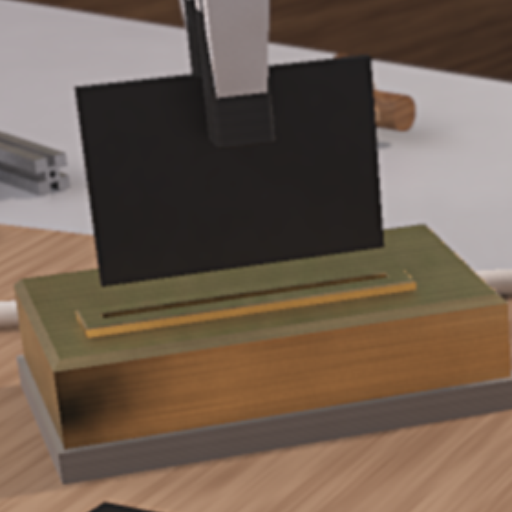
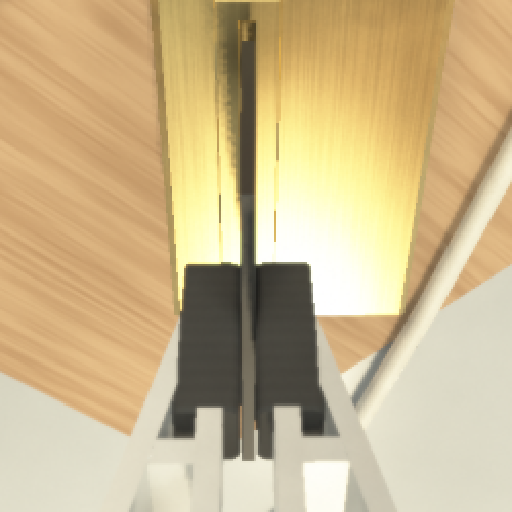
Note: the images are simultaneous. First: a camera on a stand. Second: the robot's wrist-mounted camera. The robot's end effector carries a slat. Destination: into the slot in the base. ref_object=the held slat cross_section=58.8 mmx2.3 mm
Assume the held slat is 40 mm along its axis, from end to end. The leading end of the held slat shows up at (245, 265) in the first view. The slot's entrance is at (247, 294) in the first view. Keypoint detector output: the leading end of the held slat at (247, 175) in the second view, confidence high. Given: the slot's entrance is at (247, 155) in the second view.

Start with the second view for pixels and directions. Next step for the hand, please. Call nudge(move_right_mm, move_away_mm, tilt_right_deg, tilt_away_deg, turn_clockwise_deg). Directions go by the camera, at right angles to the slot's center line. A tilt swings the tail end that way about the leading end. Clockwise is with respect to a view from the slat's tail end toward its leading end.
nudge(0.0, 0.0, 0, 0, 0)
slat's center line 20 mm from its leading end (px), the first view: (235, 170)
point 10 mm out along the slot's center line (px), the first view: (243, 248)
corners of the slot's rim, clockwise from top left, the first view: (102, 313), (384, 272), (388, 276), (104, 317)
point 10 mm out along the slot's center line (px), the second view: (248, 188)
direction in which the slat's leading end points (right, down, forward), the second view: [-0.02, -0.56, 0.83]
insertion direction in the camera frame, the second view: [-0.02, -0.56, 0.83]
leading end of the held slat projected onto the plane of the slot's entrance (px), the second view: (247, 155)
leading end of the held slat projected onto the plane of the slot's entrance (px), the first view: (247, 294)
